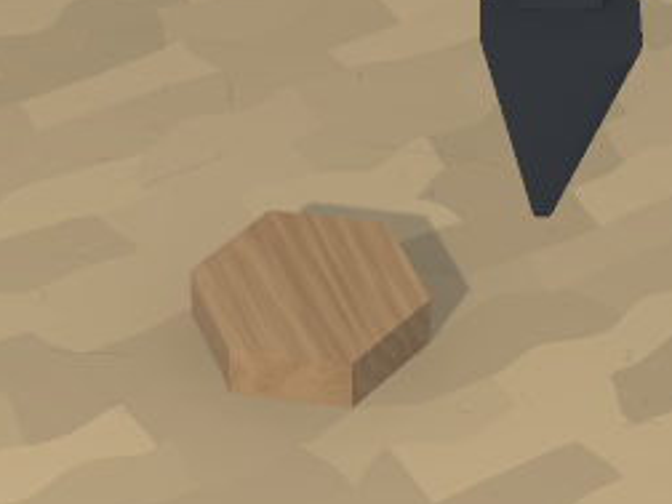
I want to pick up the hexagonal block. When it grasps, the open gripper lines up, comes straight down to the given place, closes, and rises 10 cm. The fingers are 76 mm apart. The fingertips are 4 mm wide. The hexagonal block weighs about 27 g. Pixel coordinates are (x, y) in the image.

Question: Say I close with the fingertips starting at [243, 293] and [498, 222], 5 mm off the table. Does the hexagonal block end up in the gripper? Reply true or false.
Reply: false
